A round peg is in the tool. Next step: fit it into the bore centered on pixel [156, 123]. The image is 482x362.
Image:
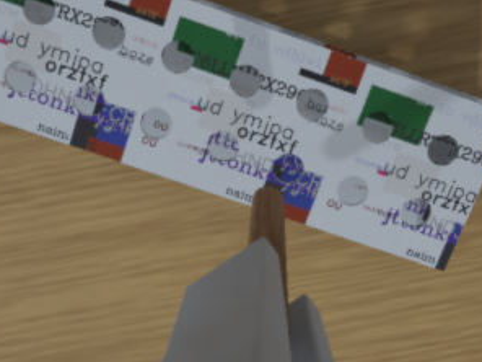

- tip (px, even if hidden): (267, 200)
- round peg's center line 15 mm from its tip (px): (267, 220)
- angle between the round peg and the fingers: 3 degrees
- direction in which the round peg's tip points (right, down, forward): [0.01, -0.23, 0.97]
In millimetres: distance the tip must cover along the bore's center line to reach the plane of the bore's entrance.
Can't tell exactly when looking along the axis: probably 0 to 15 mm. A side view would help.
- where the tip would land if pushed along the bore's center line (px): (267, 186)
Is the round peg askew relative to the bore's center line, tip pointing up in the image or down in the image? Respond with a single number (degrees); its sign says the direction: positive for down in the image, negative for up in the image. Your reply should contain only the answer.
0
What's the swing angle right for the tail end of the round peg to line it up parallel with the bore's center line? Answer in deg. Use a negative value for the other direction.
0
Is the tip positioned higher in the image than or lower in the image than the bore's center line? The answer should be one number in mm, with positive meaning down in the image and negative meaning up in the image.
17.8
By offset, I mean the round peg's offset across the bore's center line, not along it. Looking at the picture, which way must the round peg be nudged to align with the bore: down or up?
Up
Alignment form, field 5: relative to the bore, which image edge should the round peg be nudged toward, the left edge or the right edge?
Left edge
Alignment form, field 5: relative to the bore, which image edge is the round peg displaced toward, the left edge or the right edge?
Right edge
